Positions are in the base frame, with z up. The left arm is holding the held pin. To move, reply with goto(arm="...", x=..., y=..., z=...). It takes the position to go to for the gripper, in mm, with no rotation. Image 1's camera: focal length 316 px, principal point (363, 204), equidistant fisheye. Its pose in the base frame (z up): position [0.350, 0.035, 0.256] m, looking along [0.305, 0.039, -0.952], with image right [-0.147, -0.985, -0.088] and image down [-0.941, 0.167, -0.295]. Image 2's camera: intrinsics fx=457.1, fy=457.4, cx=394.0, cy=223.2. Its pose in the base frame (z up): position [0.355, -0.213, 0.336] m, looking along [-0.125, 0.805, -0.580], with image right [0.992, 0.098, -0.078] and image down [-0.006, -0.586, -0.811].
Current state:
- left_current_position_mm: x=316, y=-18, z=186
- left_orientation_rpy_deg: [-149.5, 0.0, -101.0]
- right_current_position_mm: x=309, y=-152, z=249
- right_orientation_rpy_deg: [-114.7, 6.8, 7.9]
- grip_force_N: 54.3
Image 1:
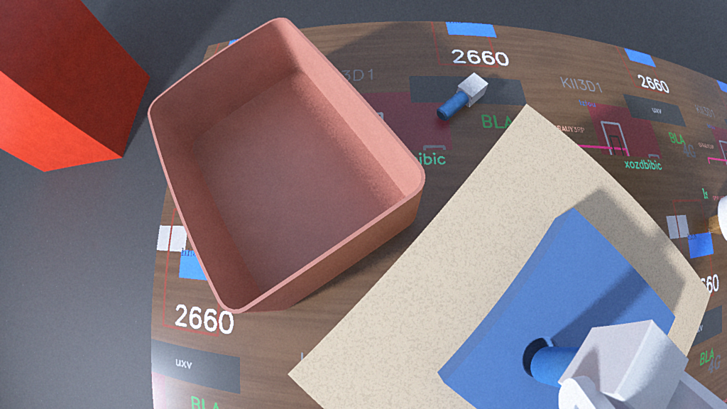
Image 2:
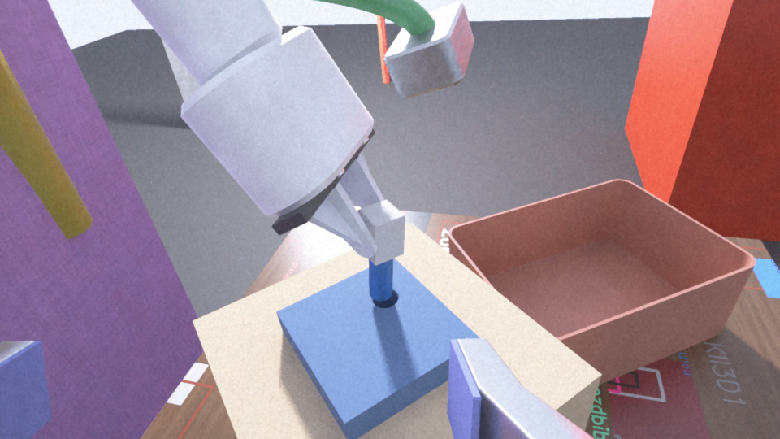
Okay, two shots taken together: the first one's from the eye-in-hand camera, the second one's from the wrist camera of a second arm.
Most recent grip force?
54.3 N
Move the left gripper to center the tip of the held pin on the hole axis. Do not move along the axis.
goto(arm="left", x=318, y=-18, z=186)
